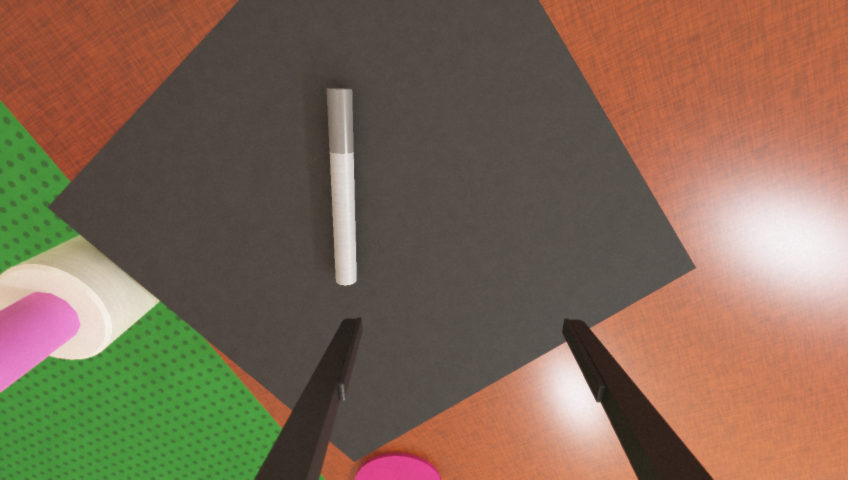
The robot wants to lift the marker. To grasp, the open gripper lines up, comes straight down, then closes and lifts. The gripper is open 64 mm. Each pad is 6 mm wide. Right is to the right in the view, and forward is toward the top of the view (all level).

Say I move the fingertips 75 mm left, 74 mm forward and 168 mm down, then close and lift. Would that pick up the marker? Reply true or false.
false

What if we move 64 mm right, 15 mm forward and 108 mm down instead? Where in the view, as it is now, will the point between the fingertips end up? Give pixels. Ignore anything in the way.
[565, 187]

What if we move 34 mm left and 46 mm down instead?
[374, 260]

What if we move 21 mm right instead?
[528, 325]

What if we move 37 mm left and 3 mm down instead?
[347, 317]

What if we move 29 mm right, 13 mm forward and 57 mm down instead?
[519, 224]

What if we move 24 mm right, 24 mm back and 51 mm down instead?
[505, 303]

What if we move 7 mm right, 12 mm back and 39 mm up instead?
[500, 460]

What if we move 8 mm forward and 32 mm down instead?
[457, 259]
